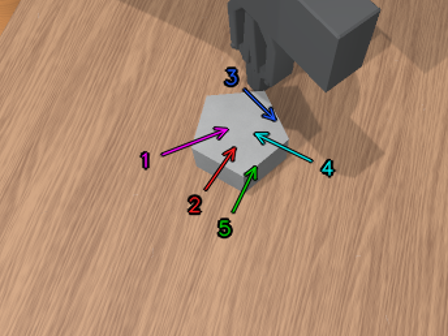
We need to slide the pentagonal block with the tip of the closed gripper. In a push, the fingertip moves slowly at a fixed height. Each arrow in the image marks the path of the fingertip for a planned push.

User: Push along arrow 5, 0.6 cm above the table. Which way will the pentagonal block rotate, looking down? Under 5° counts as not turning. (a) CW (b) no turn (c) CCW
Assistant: c
